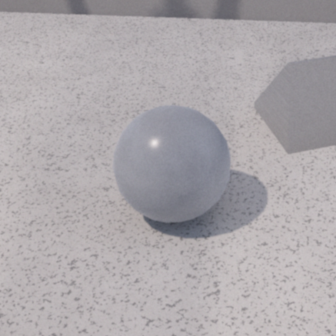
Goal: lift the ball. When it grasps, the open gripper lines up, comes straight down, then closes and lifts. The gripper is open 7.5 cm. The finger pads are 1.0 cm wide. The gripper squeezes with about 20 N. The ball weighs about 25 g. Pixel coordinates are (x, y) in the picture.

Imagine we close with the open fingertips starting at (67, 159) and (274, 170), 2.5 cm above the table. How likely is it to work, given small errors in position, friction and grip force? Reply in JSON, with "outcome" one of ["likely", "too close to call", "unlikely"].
{"outcome": "likely"}
